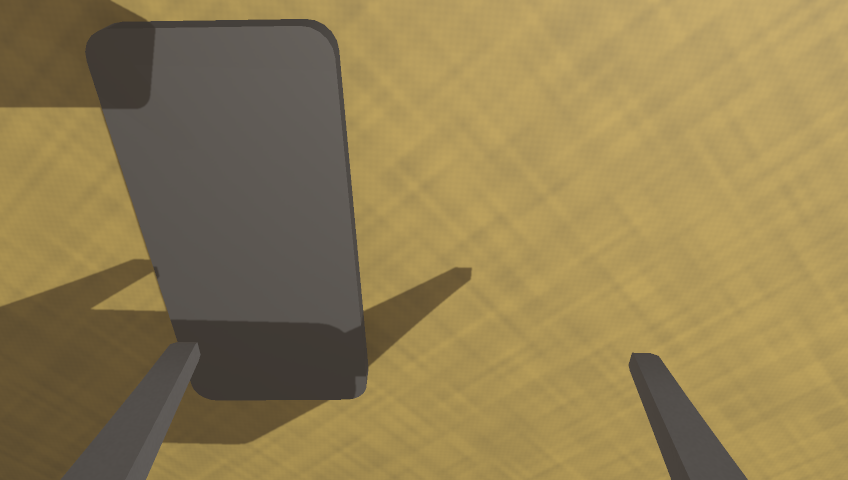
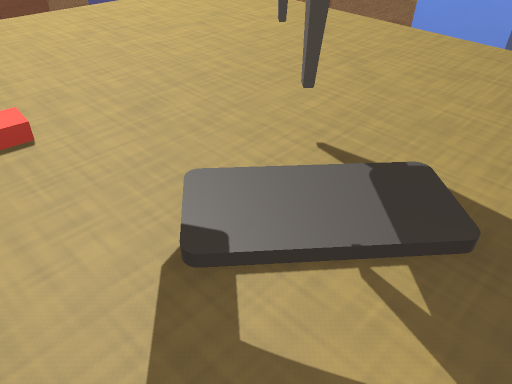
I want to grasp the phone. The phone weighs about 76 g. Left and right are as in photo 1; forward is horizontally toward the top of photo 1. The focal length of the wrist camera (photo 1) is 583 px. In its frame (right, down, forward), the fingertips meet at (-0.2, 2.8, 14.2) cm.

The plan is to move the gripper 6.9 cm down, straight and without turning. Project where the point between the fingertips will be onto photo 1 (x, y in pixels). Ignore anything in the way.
(419, 212)

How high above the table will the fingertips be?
0.3 cm

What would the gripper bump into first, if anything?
The phone

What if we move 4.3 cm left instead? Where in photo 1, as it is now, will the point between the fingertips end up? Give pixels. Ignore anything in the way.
(240, 352)

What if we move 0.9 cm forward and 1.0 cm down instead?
(415, 299)

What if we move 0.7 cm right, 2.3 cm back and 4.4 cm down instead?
(440, 312)

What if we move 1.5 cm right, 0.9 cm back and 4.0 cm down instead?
(464, 285)
